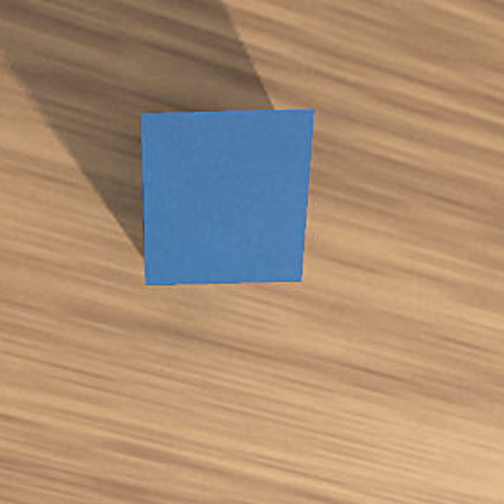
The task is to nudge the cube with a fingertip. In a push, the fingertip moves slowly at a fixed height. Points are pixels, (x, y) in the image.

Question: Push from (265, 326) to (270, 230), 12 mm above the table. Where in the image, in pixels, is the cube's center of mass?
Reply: (215, 195)

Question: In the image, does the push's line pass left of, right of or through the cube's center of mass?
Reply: Right of it

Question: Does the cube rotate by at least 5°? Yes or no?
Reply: Yes
